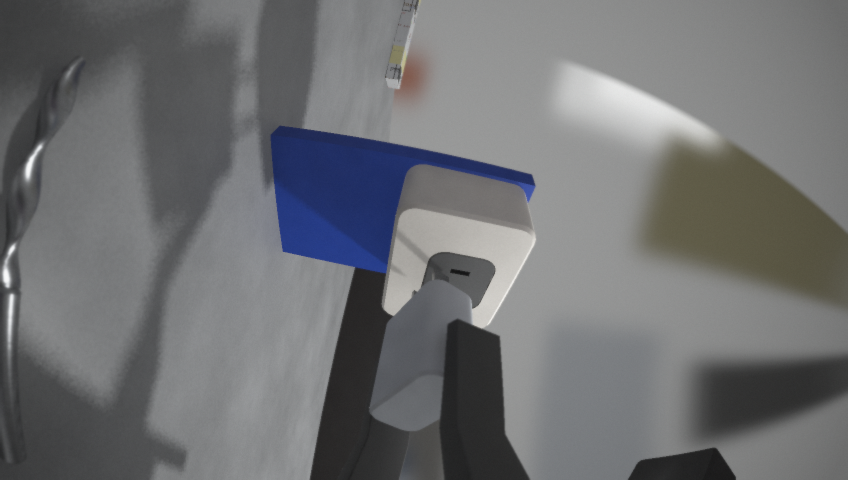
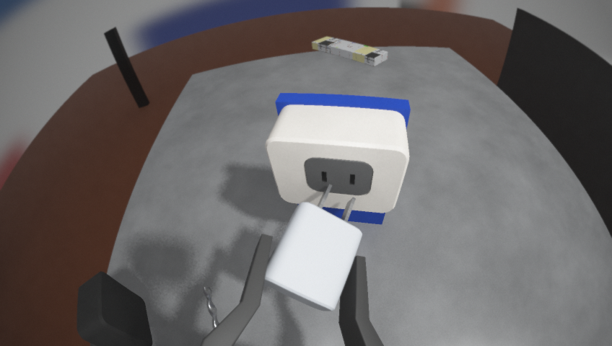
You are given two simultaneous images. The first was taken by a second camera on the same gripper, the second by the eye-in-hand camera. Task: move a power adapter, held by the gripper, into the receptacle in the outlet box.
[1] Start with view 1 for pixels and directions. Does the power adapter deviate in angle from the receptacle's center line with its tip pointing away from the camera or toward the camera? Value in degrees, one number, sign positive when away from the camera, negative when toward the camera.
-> 11
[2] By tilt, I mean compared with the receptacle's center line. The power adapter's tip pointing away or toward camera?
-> away
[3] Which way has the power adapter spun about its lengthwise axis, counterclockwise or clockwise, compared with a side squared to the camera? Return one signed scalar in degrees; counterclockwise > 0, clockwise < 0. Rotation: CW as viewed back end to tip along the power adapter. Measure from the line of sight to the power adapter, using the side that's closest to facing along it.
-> -33
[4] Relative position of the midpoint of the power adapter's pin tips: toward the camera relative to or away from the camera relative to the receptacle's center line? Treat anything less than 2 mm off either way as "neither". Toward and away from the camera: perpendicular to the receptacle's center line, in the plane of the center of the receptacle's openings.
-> neither
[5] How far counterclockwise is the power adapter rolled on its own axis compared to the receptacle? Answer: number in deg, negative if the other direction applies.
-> -25
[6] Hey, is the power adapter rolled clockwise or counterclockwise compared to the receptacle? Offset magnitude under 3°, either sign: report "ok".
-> clockwise
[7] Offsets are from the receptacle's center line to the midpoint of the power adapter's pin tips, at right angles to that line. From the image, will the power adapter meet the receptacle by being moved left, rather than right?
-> No
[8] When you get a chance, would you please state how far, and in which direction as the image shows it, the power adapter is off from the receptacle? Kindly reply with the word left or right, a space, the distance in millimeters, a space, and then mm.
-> left 9.4 mm
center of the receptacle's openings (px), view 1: (455,283)
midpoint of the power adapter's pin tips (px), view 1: (430,284)
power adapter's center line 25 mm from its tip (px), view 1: (425,333)
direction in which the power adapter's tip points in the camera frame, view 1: [0.07, -0.51, 0.86]
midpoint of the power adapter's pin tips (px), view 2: (340,193)
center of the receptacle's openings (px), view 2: (338,178)
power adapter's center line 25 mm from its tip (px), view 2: (320,239)
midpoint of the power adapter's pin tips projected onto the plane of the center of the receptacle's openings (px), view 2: (340,191)
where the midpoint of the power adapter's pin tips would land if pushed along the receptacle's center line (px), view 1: (430,281)
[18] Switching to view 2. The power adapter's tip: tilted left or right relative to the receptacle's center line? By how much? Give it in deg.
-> 11° right
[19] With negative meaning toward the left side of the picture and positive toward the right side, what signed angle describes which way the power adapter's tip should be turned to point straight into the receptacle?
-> -11°
